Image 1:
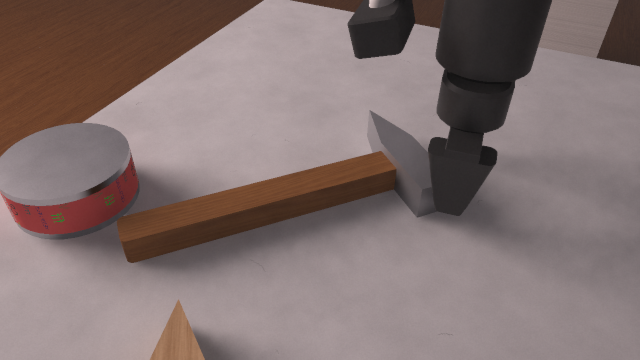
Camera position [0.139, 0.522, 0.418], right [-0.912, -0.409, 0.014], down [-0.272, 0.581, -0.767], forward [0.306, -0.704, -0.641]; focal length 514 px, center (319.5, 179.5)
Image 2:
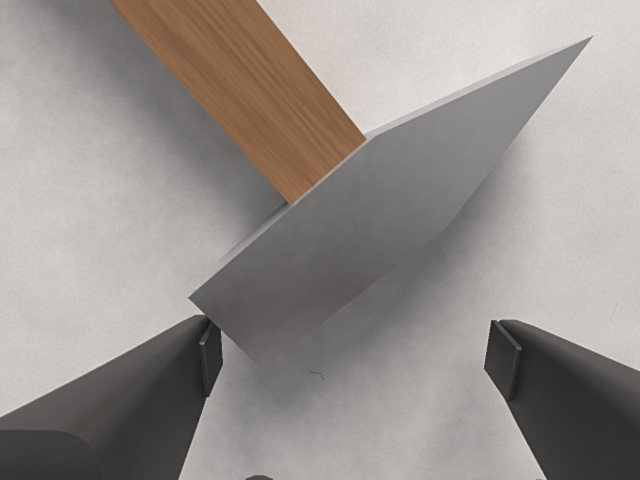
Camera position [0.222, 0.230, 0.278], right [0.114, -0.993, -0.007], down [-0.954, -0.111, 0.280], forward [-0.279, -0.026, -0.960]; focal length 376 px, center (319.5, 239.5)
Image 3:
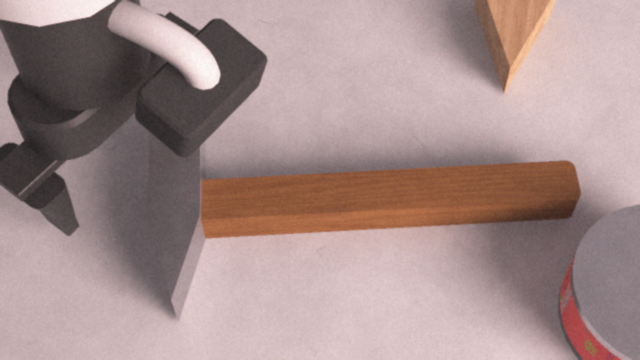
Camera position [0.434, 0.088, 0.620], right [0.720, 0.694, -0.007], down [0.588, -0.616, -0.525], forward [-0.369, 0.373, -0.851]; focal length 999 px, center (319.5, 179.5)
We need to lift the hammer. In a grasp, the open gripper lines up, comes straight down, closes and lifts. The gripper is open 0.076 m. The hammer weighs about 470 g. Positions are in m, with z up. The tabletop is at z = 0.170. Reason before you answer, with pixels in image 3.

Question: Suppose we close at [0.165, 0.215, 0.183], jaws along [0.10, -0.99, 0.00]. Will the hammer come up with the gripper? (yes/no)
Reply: Open fingertips: [68, 217] and [171, 120]
Their height above the table: 0.013 m
Way in: clear.
The fingers overlap it by 0.013 m from their tips.
They meet a corner or a slope.
That's too steep for friction to hold.
Answer: no
